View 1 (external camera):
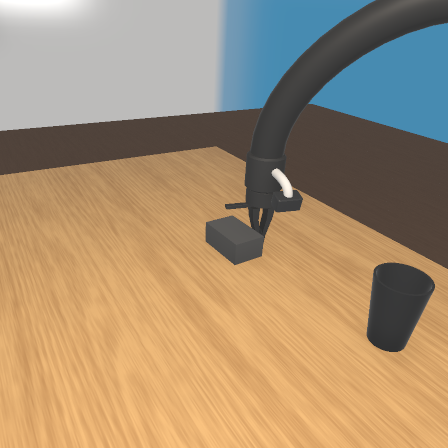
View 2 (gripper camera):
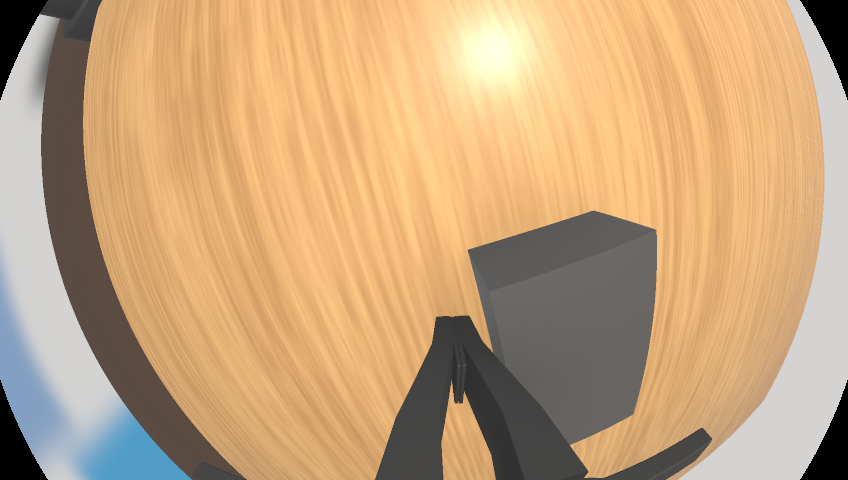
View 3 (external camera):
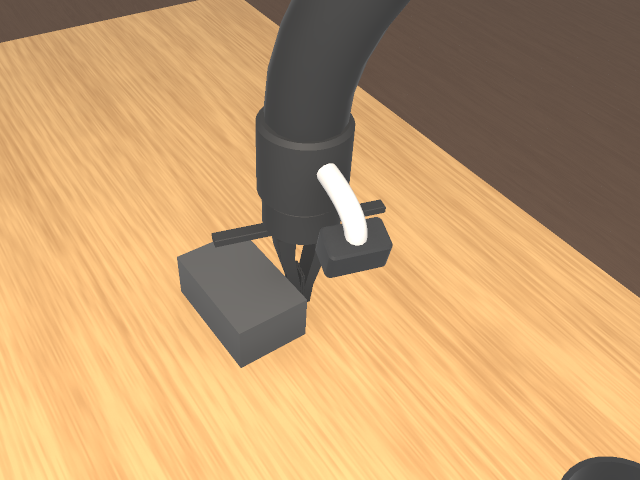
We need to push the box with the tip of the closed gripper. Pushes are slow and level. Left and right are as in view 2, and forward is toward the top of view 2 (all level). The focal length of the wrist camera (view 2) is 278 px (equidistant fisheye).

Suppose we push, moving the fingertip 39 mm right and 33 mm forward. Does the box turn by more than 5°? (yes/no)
yes

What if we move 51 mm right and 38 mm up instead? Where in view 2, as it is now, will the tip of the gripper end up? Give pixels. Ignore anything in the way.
(610, 381)
